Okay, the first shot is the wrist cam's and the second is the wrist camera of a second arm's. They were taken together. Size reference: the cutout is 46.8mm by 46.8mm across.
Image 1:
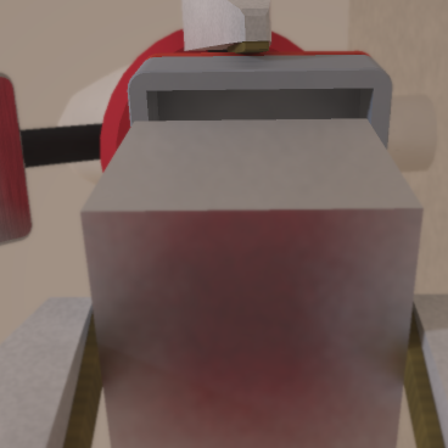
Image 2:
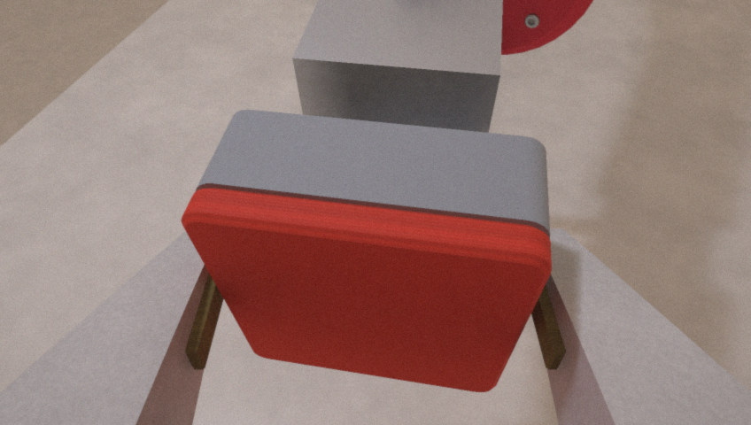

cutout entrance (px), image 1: (260, 197)
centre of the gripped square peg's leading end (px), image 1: (251, 227)
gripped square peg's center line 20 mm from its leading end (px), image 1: (251, 273)
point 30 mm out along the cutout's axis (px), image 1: (262, 253)
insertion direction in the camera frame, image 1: [0.01, -0.46, 0.89]
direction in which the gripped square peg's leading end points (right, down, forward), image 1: [0.00, -0.46, 0.89]
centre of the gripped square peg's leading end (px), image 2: (393, 142)
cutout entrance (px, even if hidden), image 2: (384, 219)
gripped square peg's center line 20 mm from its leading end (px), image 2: (404, 87)
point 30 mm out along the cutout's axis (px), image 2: (404, 122)
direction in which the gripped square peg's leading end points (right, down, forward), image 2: [-0.17, 0.78, -0.60]
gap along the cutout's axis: 21 mm
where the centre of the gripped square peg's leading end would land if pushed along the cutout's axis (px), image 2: (378, 212)
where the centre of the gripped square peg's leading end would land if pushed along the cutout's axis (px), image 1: (251, 191)
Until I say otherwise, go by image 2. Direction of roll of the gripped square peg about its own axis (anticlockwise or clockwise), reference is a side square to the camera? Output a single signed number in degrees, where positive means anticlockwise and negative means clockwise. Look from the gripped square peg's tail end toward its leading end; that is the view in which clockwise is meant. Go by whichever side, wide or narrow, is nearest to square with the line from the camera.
-8
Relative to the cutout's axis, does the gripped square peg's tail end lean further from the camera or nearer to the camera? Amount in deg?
0 degrees
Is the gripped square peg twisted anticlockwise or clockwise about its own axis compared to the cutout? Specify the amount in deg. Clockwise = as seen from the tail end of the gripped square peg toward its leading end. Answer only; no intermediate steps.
0 degrees
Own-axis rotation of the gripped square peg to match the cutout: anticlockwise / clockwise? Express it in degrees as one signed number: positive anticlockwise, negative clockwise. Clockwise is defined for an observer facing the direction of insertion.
0
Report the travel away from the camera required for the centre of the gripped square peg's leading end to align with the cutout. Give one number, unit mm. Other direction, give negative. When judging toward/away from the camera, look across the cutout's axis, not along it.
+2
